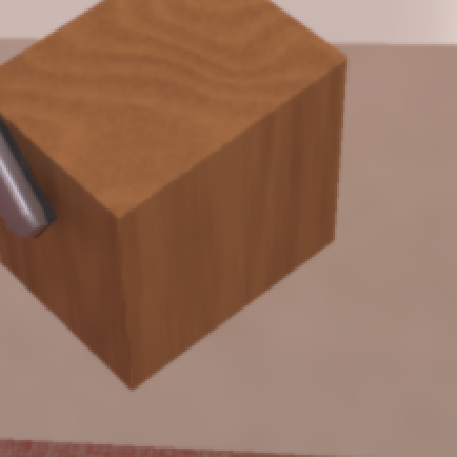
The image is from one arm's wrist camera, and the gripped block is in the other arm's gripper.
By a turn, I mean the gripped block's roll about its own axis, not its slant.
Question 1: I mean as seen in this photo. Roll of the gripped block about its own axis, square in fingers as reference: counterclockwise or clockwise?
counterclockwise

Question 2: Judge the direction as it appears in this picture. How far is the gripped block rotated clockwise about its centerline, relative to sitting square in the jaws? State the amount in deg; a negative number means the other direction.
-24

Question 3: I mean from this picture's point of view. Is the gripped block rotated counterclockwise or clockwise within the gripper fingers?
counterclockwise

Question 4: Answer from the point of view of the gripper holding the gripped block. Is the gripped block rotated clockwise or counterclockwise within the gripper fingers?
clockwise
